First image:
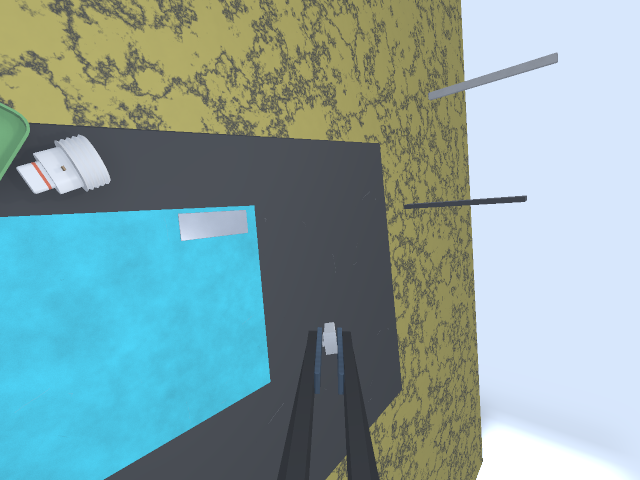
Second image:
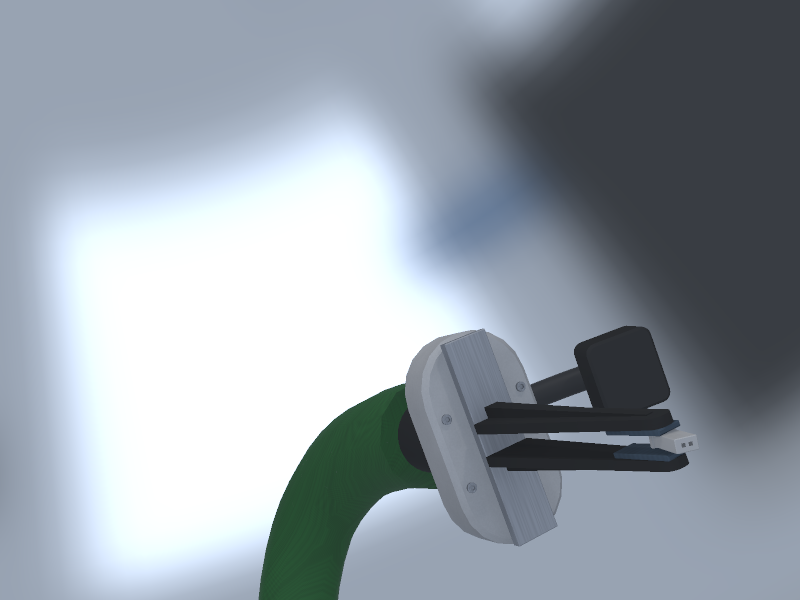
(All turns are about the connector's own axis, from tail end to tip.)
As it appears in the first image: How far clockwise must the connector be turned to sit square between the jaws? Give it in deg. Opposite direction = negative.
9
